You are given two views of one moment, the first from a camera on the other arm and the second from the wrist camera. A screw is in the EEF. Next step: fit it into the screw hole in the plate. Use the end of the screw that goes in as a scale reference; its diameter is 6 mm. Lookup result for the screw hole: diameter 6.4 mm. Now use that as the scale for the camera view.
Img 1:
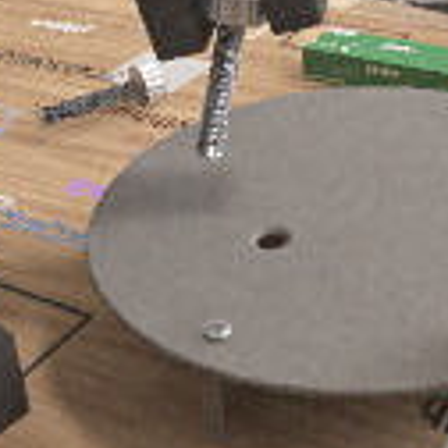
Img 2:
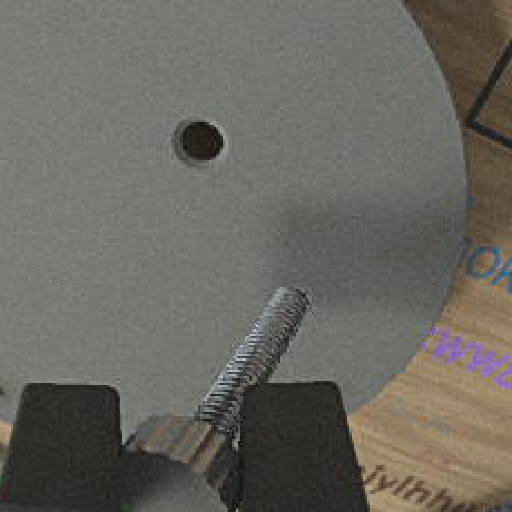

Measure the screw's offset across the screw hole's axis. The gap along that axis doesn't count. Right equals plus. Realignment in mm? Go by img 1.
11.2 mm

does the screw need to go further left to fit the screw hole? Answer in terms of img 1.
no

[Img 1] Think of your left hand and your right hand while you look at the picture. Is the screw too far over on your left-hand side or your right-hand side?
It's too far over on the left-hand side.

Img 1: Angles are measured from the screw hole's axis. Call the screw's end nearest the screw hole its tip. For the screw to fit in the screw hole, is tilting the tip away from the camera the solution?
No

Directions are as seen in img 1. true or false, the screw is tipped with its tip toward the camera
false

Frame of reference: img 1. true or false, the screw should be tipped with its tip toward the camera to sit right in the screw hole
true

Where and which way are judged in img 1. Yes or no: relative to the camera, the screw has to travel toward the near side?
Yes

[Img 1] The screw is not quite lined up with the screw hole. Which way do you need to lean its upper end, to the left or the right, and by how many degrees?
To the left, 15°
